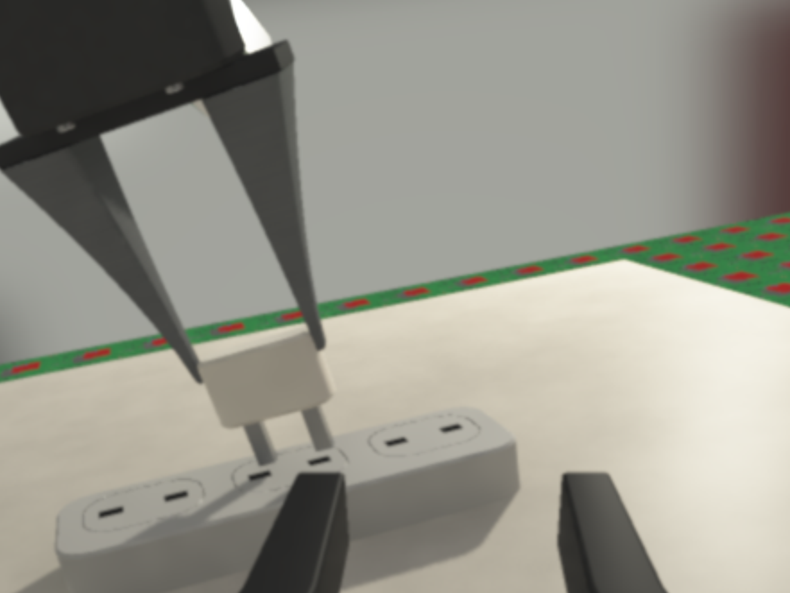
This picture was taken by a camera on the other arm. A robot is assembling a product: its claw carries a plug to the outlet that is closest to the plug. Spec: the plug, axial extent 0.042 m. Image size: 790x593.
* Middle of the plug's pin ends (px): x=297, y=455
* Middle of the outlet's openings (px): x=289, y=468
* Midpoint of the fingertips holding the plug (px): x=261, y=365
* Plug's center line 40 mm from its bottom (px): x=255, y=348
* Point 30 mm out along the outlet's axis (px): x=272, y=388
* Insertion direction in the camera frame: [0.12, 0.88, 0.45]
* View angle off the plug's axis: 75°
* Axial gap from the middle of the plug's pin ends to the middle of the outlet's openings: 5 mm
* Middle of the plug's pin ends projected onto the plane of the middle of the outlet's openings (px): x=299, y=468
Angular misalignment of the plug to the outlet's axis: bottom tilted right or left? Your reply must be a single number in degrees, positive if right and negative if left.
9
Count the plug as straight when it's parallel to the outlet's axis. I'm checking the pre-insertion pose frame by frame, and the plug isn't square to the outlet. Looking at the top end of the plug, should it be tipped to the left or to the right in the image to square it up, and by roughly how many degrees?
To the right, about 9°
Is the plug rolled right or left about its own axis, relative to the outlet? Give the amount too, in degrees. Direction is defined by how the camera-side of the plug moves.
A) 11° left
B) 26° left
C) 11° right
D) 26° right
B
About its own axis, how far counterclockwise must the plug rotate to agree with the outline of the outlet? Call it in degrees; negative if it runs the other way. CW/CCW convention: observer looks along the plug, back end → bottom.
26
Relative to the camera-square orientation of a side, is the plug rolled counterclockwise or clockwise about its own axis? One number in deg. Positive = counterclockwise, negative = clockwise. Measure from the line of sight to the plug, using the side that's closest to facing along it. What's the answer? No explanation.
-21
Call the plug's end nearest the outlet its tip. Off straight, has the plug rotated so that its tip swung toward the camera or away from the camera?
Toward the camera
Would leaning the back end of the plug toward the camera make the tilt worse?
No
